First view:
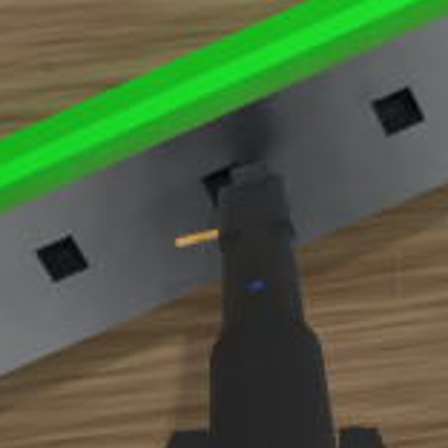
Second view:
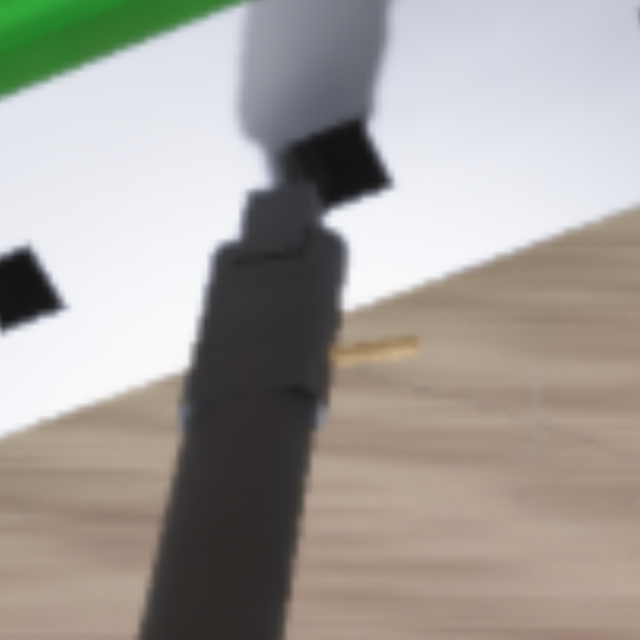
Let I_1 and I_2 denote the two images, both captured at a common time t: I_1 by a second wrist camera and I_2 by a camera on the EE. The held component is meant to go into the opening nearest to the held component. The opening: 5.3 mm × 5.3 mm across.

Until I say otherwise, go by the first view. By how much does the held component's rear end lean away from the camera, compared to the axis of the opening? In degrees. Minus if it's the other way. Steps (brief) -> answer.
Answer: If it were straight, the held component would be seen about 27° from end-on
It's seen about 20° from end-on
Its rear end leans 27 - 20 = 7° towards the camera, so its tip points away from the camera
So: -7

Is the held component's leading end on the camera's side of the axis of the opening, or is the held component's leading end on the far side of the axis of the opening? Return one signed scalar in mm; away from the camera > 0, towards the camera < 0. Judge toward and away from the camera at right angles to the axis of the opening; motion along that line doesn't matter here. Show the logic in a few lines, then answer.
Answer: The first view: tip at (252, 179), opening at (227, 186)
The second view: tip at (289, 212), opening at (342, 166)
Let g be the gap along the axis, d the offset away from the first view's camera, and s the offset to the right in the first view
s ≈ 3.3 mm
In the first view it looks -0.7 mm out along the axis: 0.46 g + 0.89 d - 0.01 s = -0.7
In the second view it looks 3.7 mm out along the axis: 0.47 g - 0.86 d + 0.21 s = 3.7
Solving: g = 2.6 mm, d = -2.1 mm
So: -2.1

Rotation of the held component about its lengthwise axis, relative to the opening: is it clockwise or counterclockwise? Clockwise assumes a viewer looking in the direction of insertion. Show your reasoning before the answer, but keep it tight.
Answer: Across its tip, its midline runs from (235, 184) to (269, 175)
Matched to the opening, that would run from (236, 187) to (268, 172)
So it's rolled about 12° clockwise
So: Clockwise

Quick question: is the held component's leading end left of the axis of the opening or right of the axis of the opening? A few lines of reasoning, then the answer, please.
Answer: Tip at (252, 179), opening at (227, 186)
Gap along the axis ≈ 2.6 mm
Pushed straight in, it lands at (252, 171)
Its miss has a component of 25.0 px right
Scale that way ≈ 7.46 px/mm
Offset = 25.0 / 7.46 = 3.4 mm
So: Right
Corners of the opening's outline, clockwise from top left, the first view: (201, 178), (237, 162), (254, 194), (218, 209)
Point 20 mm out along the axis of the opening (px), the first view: (230, 260)
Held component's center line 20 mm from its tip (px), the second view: (253, 404)
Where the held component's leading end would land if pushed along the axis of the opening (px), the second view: (293, 193)

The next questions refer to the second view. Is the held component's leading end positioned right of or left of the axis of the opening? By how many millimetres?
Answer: 2.7 mm left

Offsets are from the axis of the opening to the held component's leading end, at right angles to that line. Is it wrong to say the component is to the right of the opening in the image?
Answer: Yes
